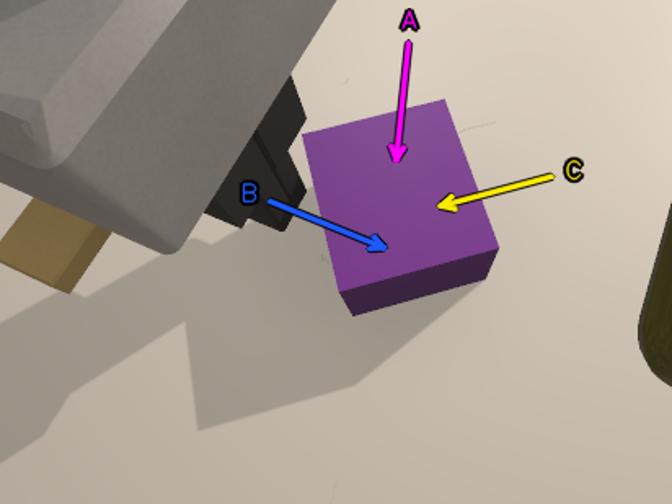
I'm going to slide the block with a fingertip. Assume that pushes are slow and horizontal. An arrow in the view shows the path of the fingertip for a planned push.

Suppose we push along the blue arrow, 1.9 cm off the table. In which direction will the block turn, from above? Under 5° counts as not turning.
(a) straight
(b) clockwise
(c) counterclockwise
c
